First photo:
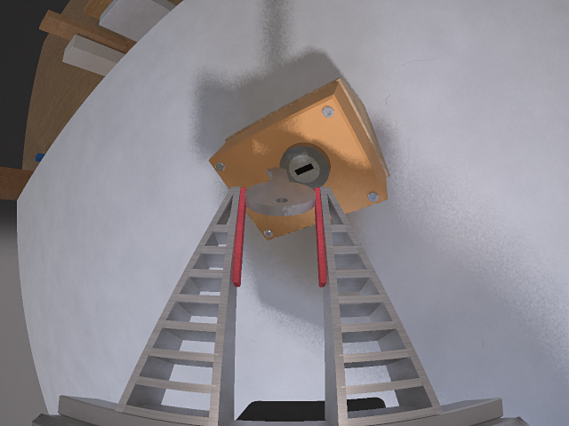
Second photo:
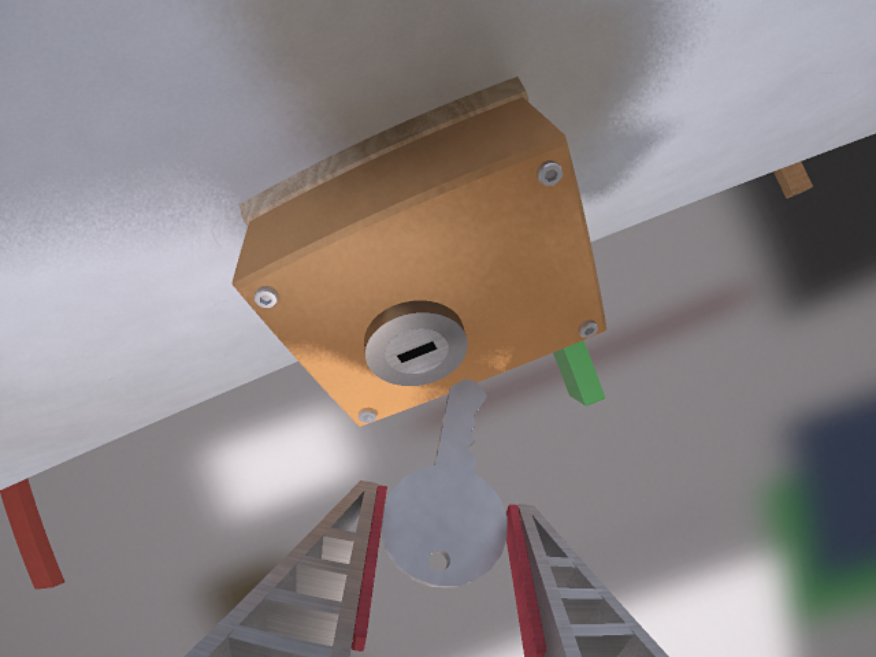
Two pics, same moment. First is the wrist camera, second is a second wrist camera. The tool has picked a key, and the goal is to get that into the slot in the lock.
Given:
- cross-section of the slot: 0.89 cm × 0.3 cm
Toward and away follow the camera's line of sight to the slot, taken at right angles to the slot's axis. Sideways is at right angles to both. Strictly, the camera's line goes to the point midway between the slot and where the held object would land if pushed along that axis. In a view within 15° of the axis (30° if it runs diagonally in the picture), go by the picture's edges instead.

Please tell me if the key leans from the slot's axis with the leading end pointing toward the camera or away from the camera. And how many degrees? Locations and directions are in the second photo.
Toward, 6°

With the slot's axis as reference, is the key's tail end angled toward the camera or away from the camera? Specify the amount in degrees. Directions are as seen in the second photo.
Away, 6°

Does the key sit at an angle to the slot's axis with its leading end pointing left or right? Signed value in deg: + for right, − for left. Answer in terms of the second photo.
21

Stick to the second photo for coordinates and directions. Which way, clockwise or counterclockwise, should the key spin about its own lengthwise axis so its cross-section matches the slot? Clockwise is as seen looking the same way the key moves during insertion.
Counterclockwise

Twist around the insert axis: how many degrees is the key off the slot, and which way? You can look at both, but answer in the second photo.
32°, clockwise

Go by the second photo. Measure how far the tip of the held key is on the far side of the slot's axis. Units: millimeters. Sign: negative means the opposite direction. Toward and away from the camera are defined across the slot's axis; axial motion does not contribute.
6
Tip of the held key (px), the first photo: (275, 170)
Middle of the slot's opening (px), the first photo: (304, 169)
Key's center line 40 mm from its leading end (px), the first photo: (281, 204)
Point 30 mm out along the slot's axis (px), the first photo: (289, 206)
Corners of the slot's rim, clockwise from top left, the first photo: (294, 170), (311, 163), (314, 168), (297, 175)
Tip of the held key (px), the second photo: (469, 382)
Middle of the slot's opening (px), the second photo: (416, 352)
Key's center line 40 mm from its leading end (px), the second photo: (438, 560)
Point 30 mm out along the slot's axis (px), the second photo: (439, 466)
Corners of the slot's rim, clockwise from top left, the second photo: (396, 355), (432, 340), (437, 348), (401, 363)
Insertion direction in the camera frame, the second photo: [-0.16, -0.67, 0.72]
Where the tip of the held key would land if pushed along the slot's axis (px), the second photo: (463, 359)
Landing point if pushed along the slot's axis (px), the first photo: (280, 162)
